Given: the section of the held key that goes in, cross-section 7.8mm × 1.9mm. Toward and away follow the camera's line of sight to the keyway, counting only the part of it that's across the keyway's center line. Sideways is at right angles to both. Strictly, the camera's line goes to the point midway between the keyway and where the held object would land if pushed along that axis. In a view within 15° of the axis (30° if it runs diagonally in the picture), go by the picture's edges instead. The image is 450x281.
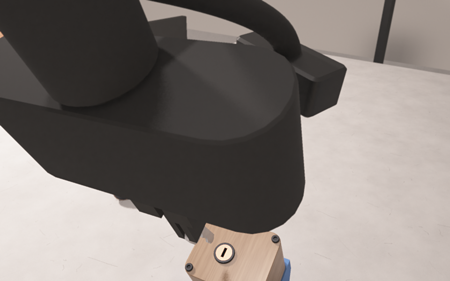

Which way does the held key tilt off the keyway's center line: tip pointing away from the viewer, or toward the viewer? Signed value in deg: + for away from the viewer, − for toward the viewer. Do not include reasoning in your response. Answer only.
11
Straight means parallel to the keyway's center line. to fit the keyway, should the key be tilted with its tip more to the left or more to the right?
left
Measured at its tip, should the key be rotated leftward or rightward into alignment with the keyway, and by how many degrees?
Leftward, 8°
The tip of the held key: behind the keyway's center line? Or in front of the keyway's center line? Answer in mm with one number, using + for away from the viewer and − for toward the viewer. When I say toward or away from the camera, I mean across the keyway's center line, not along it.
-5.1
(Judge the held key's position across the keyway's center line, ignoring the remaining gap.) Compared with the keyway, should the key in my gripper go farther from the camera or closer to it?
It should go farther from the camera.
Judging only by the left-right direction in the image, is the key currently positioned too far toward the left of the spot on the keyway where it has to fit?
Yes
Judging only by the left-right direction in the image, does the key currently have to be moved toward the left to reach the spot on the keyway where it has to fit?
No
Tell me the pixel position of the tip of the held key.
[212, 239]
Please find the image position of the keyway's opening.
[223, 252]
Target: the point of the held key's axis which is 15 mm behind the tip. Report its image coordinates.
[206, 235]
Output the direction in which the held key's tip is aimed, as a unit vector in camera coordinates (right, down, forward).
[0.24, 0.44, 0.87]
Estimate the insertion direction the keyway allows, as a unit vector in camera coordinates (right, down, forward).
[0.19, 0.64, 0.75]
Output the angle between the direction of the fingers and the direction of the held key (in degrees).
12°
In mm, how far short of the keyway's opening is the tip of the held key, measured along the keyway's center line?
37.4 mm
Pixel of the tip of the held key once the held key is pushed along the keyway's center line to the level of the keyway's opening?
[221, 259]
